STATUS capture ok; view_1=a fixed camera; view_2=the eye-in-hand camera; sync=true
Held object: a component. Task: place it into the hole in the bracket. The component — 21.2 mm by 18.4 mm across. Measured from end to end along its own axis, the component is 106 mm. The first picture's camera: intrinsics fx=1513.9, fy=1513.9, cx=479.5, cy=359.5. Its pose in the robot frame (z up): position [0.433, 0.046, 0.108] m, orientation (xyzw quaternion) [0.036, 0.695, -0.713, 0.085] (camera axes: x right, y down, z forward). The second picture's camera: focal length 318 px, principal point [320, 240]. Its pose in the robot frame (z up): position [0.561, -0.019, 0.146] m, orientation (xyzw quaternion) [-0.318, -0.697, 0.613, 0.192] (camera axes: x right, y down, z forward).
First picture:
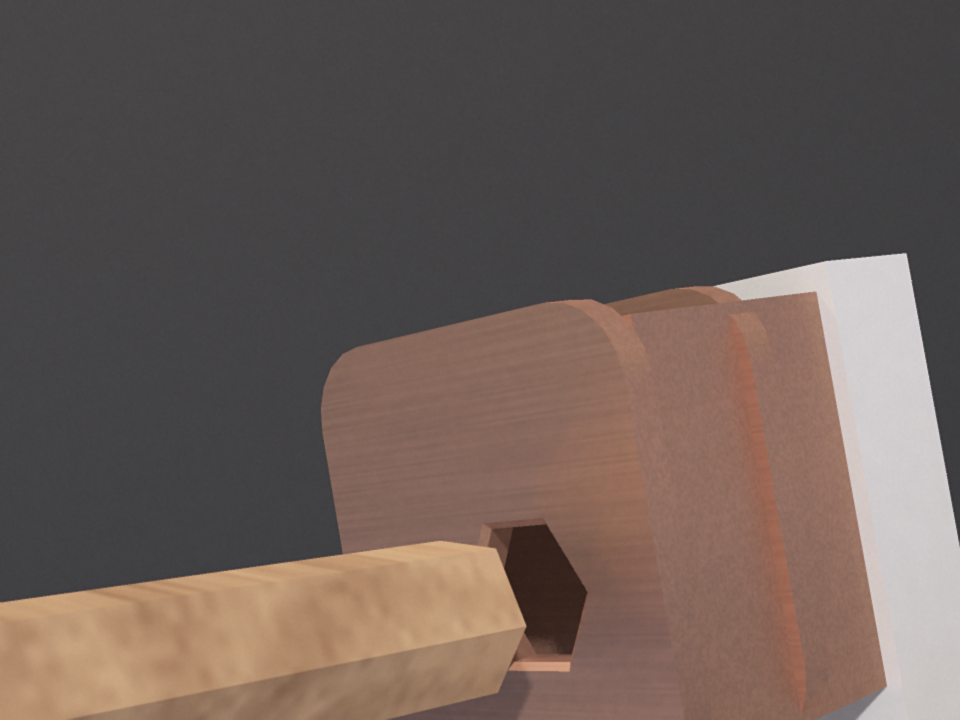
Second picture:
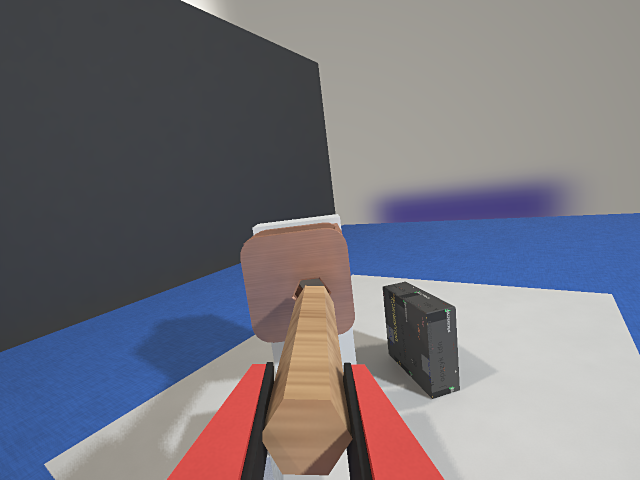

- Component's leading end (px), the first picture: [468, 615]
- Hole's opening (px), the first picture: [524, 595]
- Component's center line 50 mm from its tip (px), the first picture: [125, 680]
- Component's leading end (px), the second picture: [314, 302]
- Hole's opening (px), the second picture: [311, 294]
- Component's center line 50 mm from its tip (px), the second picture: [312, 338]
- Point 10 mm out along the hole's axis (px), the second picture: [311, 300]
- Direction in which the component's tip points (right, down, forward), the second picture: [0.00, -0.10, 1.00]
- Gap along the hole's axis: 12.3 mm
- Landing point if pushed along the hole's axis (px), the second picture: [314, 294]
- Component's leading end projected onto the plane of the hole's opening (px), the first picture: [534, 595]

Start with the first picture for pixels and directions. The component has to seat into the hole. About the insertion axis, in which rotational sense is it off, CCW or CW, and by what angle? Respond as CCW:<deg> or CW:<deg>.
CW:8

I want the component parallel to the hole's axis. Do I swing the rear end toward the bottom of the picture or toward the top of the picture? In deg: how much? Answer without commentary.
Down, 4 deg

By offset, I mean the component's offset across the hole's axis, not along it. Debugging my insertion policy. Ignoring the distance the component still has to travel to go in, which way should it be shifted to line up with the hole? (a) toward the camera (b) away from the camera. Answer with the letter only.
b

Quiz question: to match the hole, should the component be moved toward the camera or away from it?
Away from it
